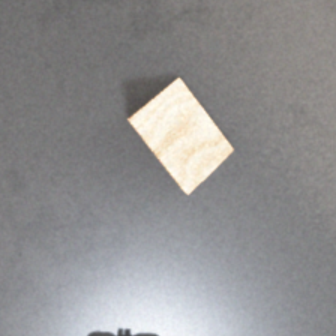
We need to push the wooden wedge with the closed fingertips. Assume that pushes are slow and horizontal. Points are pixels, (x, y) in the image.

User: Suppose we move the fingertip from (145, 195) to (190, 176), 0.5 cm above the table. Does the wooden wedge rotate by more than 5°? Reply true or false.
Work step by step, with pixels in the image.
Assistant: In the image, it goes mostly right.
The center of mass is at (175, 140).
The push's line passes below the center of mass.
Pushing right, below the center of mass, turns it counterclockwise.
Answer: true
